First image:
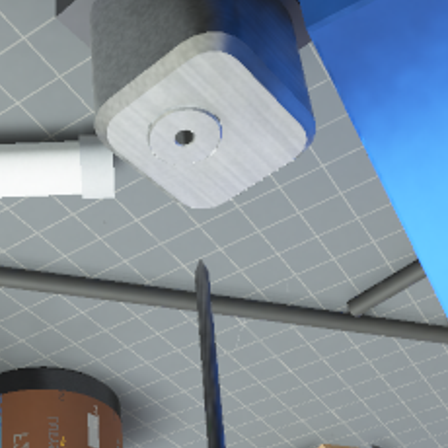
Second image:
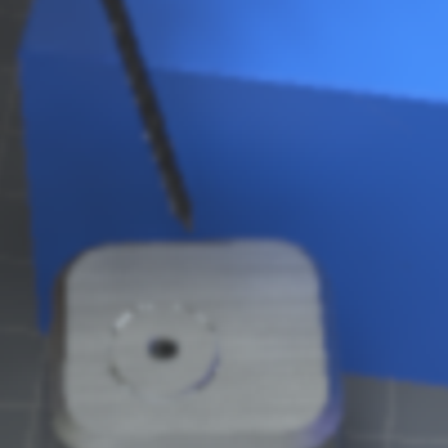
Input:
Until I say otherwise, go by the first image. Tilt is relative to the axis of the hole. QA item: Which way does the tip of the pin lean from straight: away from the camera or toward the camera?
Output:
The tip leans 15° away from the camera.

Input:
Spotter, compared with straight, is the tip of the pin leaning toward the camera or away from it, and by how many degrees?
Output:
Away from the camera, 15°

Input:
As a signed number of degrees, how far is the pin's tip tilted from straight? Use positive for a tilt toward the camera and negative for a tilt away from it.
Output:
-15°

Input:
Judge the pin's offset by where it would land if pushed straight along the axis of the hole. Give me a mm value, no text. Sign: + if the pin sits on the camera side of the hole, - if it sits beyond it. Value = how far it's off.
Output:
-4

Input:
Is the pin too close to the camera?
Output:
No.

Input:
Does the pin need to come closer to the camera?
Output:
Yes.
